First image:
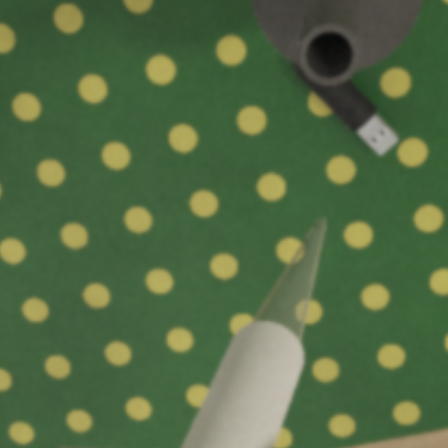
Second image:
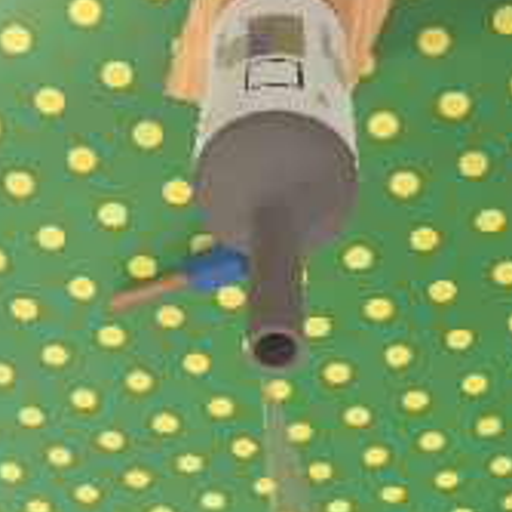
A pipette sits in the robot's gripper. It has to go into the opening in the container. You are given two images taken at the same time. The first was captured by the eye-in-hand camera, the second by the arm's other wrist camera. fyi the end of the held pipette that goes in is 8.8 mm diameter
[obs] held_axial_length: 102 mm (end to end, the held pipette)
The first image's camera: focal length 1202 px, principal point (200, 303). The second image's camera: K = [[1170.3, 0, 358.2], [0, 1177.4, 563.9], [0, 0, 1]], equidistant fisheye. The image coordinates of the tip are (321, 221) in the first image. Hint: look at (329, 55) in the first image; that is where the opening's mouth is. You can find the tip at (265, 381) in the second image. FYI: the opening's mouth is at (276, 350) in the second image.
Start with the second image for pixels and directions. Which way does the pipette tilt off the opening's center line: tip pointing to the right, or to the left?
Left

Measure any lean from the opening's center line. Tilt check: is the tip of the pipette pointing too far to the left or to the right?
left

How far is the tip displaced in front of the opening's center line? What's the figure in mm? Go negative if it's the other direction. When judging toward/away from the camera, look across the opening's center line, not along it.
+21.4

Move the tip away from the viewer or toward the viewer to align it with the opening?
Away

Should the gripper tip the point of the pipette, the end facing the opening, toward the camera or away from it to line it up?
Toward the camera
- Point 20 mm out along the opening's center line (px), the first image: (326, 83)
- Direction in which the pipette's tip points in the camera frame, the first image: [0.26, -0.47, 0.85]
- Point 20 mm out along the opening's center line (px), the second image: (276, 415)
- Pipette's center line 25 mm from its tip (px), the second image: (285, 476)
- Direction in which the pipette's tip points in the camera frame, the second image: [-0.19, -0.72, 0.66]
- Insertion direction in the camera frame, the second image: [-0.05, -0.77, 0.64]
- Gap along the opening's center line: 34.3 mm
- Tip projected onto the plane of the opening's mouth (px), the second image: (266, 267)
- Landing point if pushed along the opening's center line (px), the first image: (327, 158)
